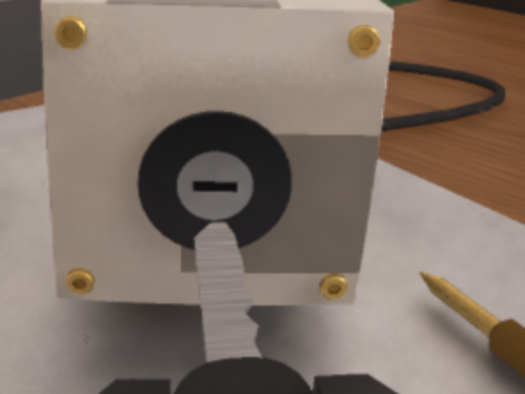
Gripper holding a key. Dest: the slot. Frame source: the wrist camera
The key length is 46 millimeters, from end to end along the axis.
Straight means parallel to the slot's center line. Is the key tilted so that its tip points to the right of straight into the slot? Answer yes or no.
no
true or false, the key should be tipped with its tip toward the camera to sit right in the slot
false
